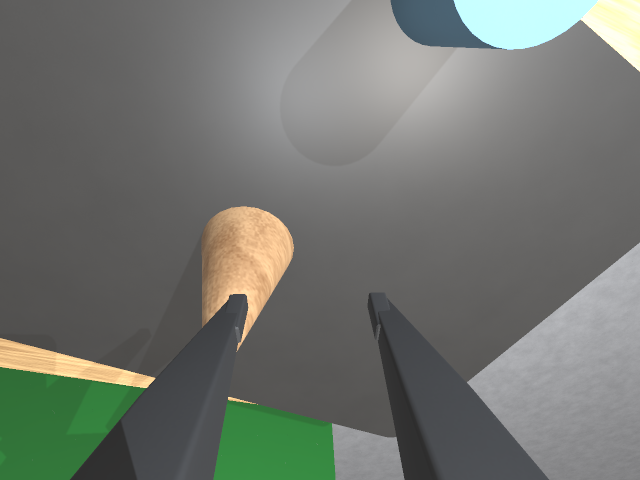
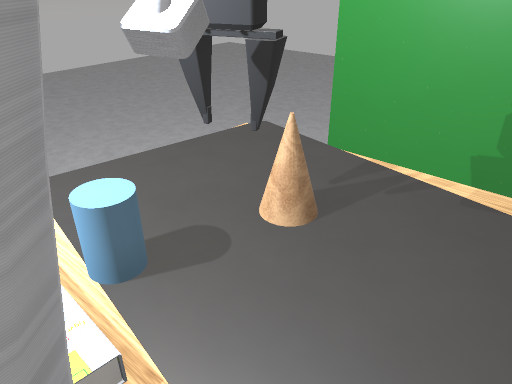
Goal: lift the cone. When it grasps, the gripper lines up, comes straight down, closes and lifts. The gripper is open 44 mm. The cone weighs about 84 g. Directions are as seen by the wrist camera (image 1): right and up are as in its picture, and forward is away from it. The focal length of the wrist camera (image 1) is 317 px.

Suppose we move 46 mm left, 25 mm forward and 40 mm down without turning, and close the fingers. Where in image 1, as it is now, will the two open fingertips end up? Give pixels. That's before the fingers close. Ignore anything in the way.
(157, 381) and (257, 379)

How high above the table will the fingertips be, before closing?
109 mm

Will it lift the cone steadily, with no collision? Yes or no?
Yes
